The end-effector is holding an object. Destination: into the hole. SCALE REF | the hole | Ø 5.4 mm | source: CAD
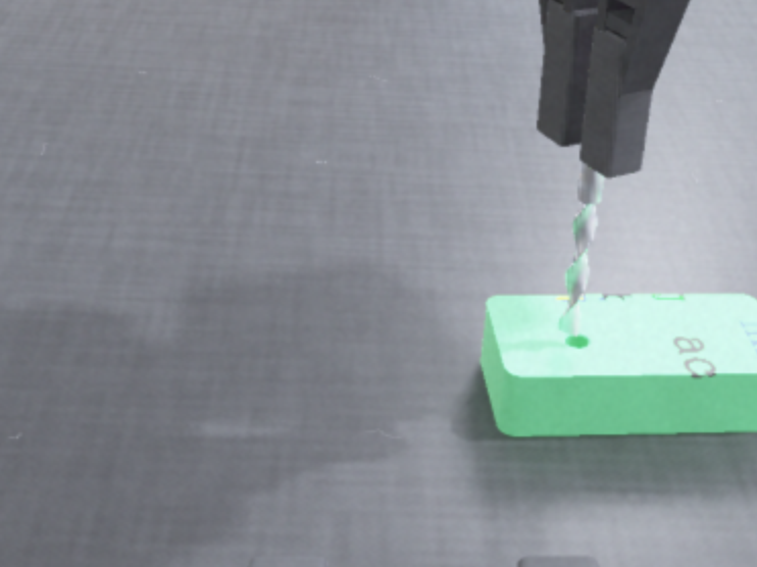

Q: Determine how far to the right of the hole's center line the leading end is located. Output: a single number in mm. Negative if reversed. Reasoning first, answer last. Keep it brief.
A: Leading end at (568,330), hole at (577,340)
Gap along the axis ≈ 3.4 mm
Pushed straight in, it lands at (566,343)
Its miss has a component of 10.2 px to the left
Scale that way ≈ 4.55 px/mm
Offset = 10.2 / 4.55 = 2.2 mm
Answer: -2.2

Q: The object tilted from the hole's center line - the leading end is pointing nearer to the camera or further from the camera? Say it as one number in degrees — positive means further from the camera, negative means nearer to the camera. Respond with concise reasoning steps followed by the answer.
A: If it were straight, the object would be seen about 57° from end-on
It's seen about 57° from end-on
Its back end leans 57 - 57 = 0°
Answer: 0

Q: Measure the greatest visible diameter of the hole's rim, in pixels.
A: 24 px

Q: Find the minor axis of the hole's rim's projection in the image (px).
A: 13 px

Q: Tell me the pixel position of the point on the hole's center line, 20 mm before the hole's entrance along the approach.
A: (589,262)

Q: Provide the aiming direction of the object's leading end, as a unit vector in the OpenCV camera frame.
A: [-0.07, 0.81, 0.58]

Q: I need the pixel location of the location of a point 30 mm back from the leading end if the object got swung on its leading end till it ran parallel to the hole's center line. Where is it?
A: (586,209)
